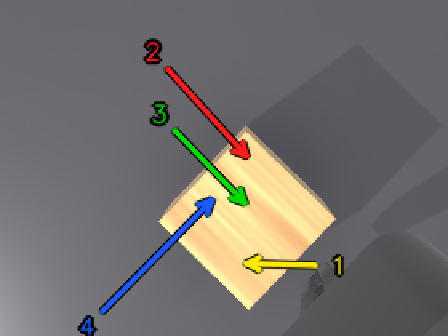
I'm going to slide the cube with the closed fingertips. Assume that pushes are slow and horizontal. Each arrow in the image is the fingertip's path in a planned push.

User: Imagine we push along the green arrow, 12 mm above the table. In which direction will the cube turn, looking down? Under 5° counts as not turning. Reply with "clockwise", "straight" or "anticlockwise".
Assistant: straight
